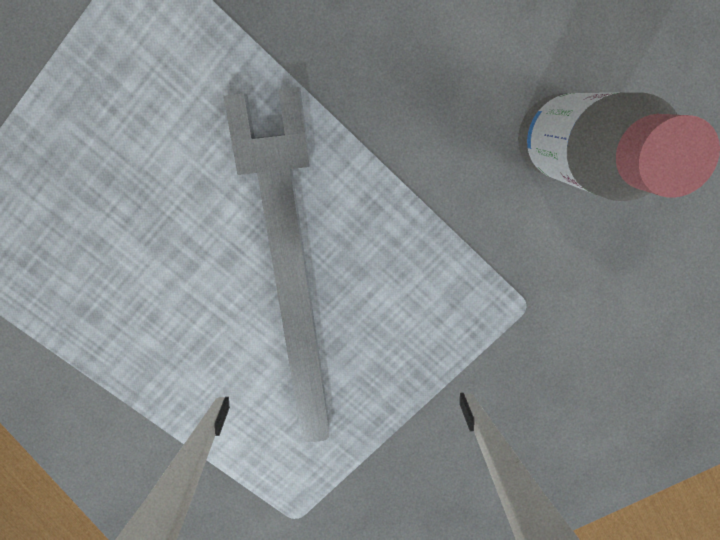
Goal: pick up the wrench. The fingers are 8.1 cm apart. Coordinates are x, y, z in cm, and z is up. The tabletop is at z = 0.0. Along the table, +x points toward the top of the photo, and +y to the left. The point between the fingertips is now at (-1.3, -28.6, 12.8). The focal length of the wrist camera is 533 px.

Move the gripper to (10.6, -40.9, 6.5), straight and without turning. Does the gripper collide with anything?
Yes
